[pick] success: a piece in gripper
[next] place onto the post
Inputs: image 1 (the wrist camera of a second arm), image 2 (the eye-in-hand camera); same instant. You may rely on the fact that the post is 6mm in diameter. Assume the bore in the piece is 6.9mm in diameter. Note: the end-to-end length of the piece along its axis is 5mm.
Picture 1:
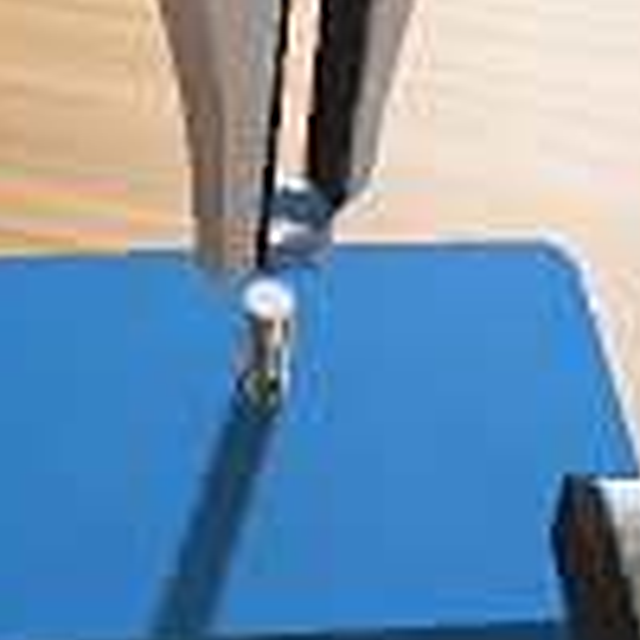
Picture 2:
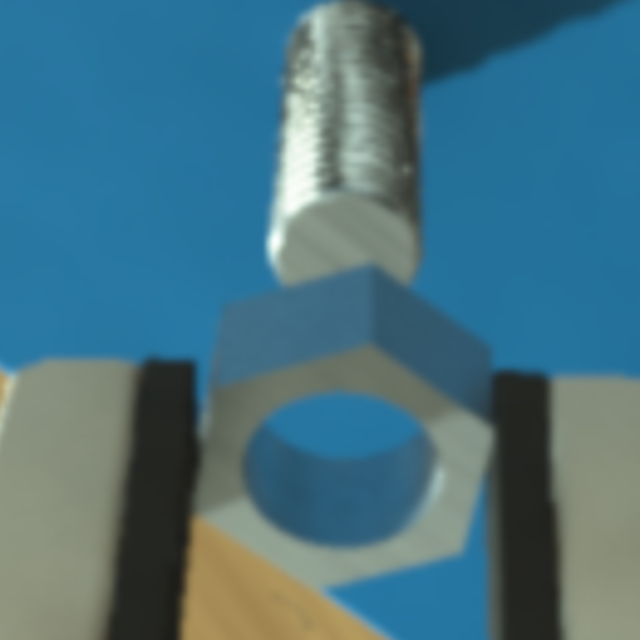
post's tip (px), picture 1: (269, 299)
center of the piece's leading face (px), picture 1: (282, 243)
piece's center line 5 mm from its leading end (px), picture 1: (285, 209)
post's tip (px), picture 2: (346, 256)
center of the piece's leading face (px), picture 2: (344, 383)
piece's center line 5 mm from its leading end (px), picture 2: (341, 470)
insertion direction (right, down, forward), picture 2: [0.02, -0.65, 0.76]
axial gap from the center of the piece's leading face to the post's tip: 9.8 mm
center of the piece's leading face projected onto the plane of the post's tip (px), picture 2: (349, 230)
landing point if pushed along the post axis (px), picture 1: (276, 305)
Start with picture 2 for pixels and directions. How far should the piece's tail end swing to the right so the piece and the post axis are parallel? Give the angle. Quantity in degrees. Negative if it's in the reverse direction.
0
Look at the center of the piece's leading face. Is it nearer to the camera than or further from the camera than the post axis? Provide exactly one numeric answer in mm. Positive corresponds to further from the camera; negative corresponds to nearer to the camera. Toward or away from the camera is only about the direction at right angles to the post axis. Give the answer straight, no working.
-1.2
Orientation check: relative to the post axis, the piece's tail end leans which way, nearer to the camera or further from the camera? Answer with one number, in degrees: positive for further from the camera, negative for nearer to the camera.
0
